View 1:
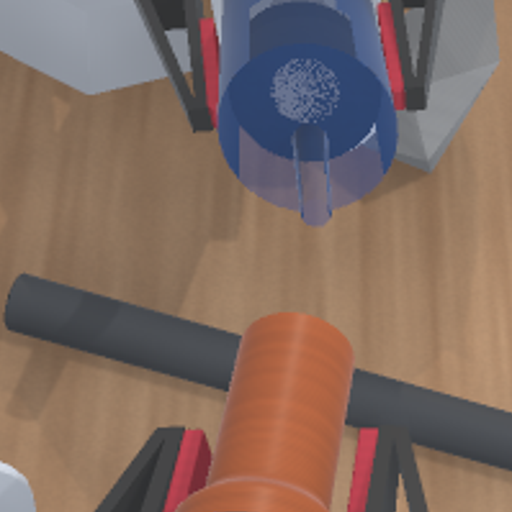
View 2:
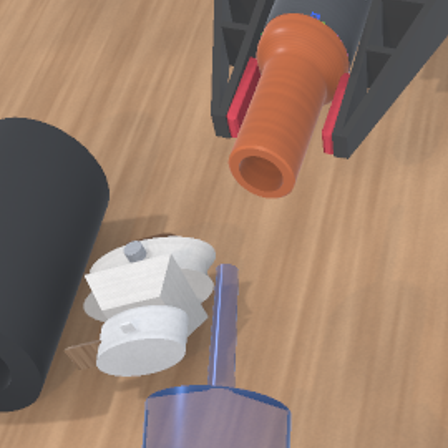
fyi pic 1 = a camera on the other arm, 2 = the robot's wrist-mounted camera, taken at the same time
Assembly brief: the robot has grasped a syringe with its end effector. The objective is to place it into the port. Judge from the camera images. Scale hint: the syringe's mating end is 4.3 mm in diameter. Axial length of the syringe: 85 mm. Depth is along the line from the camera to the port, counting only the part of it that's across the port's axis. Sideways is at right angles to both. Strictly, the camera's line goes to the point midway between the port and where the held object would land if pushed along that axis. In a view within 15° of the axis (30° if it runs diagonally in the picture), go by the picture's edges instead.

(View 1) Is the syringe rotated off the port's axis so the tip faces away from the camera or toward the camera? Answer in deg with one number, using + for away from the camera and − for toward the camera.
-15
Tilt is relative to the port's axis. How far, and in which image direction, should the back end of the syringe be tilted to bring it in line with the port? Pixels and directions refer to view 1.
7° to the right
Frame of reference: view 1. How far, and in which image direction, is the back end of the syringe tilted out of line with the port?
7° to the left
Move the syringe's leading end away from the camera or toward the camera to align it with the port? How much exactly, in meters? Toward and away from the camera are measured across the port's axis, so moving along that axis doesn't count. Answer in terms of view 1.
away, 0.0010 m
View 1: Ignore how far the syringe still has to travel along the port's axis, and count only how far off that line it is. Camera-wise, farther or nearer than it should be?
Nearer
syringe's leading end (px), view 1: (316, 213)
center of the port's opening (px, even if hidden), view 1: (298, 351)
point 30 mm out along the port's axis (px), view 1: (333, 177)
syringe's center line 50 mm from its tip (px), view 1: (303, 59)
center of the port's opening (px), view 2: (261, 174)
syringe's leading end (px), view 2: (227, 269)
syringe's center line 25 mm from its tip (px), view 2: (219, 416)
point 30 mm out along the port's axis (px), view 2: (209, 314)
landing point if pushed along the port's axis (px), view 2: (264, 169)
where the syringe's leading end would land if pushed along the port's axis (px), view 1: (288, 343)
